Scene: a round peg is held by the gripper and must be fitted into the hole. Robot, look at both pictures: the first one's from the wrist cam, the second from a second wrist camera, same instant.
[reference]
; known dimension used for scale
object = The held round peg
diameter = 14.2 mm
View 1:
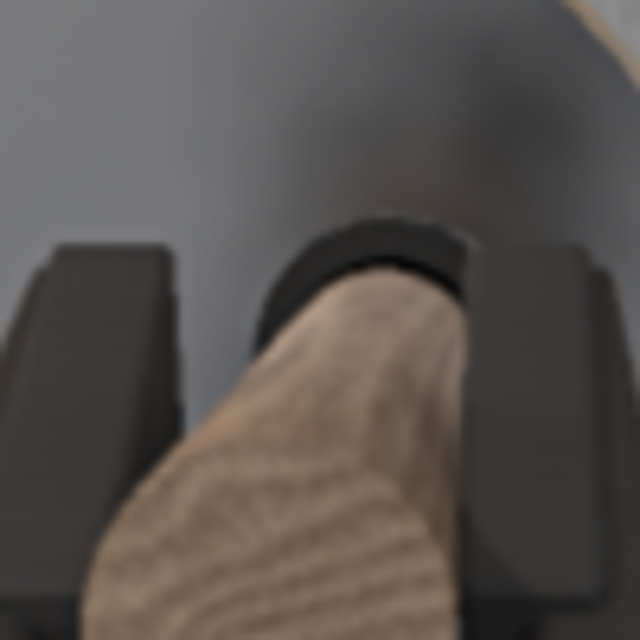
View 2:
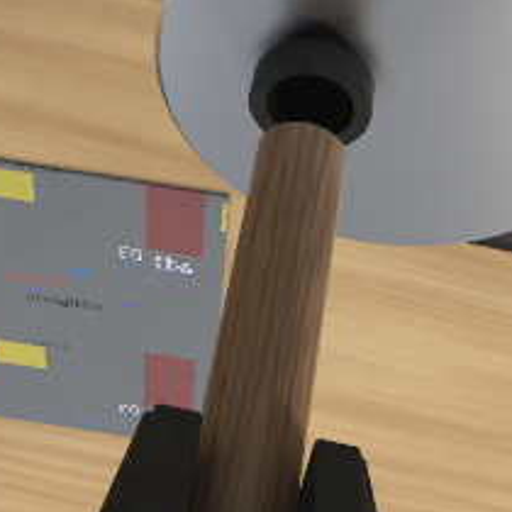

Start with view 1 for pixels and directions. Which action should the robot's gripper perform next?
It's lined up and straight, so guide it straight in.
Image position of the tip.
[382, 373]
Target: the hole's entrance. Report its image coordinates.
[388, 355]
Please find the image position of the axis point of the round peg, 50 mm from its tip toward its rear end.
[337, 471]
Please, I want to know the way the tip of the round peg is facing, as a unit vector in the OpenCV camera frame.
[0.00, 0.09, 1.00]
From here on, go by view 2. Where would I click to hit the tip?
[301, 153]
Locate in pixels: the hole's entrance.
[309, 107]
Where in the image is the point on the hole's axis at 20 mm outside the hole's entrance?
[293, 198]
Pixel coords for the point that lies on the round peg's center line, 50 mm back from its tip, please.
[252, 431]
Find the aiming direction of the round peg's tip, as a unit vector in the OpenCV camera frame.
[0.12, -0.78, 0.61]
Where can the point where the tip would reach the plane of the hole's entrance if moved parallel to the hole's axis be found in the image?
[310, 106]
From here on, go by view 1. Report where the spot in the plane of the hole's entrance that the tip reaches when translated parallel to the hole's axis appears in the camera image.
[389, 358]
